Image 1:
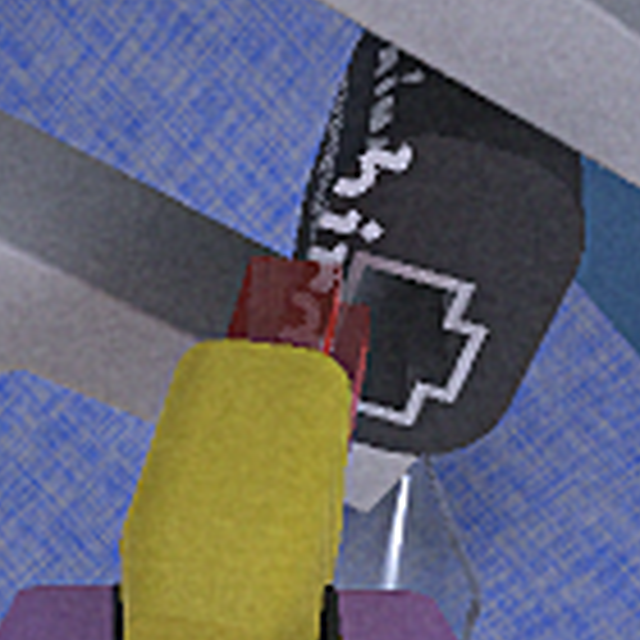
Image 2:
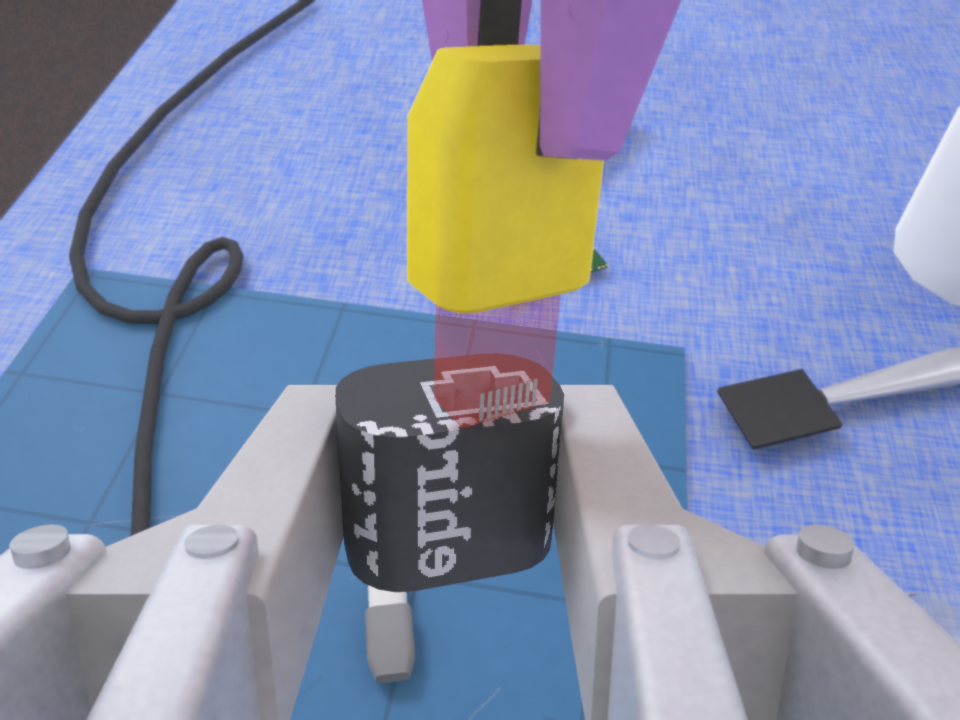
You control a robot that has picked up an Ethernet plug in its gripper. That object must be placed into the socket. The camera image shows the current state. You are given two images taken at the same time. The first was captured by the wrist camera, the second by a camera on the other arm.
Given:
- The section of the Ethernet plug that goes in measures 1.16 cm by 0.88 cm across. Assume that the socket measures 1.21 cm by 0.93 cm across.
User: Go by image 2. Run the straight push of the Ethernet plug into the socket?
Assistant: Not yet. Tilt the Ethernet plug's back end 2° away from the camera, pivoting on its leading end. Roll it 15° clockwise, as seen from its back end. Move the Ethernet plug 1 mm left and 7 mm away from the camera. Then guide it straight in.
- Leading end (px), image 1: (294, 324)
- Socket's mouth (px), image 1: (385, 341)
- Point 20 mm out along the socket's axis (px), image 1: (367, 516)
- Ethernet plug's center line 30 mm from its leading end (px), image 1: (222, 604)
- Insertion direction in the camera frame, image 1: [0.17, -0.66, 0.73]
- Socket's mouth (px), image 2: (482, 393)
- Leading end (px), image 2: (491, 402)
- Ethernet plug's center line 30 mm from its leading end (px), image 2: (507, 140)
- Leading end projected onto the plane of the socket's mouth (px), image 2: (490, 423)
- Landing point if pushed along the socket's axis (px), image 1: (298, 302)
